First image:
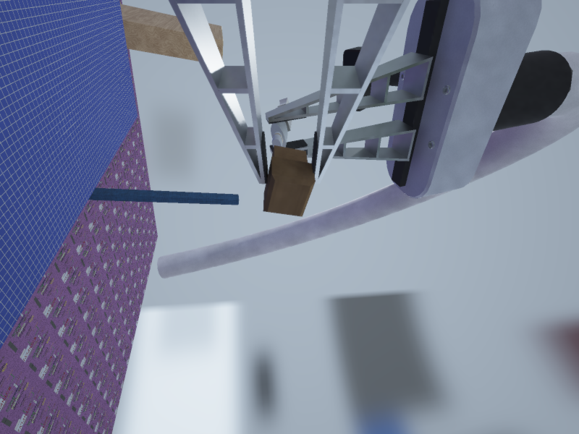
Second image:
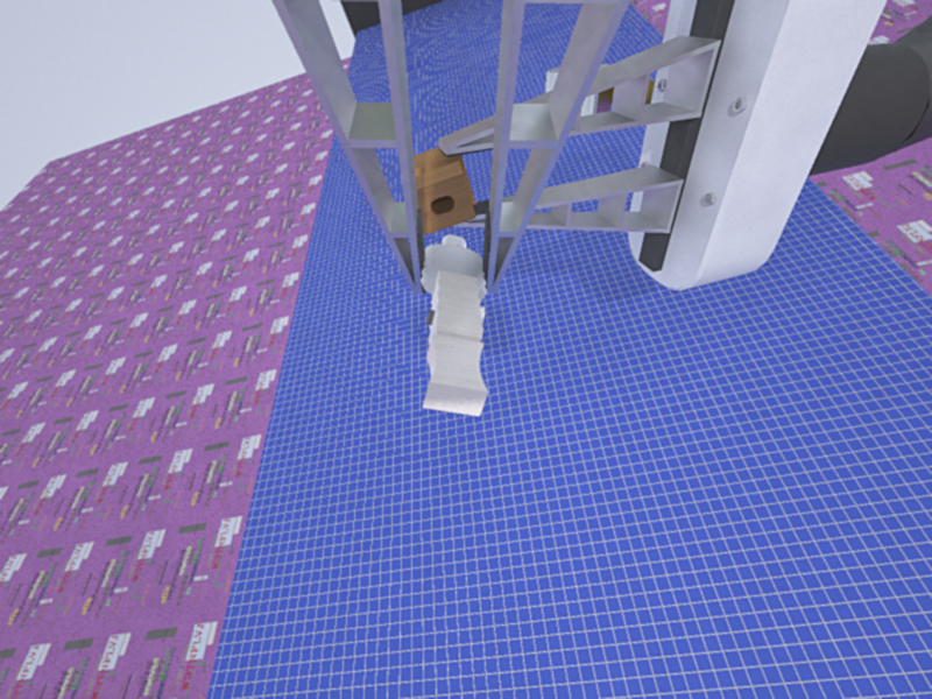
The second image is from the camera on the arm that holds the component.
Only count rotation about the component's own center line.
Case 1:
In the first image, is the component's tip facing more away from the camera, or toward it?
Toward
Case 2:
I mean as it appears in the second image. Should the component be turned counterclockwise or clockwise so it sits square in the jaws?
Counterclockwise
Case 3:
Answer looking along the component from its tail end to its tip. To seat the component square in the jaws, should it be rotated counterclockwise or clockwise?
Counterclockwise
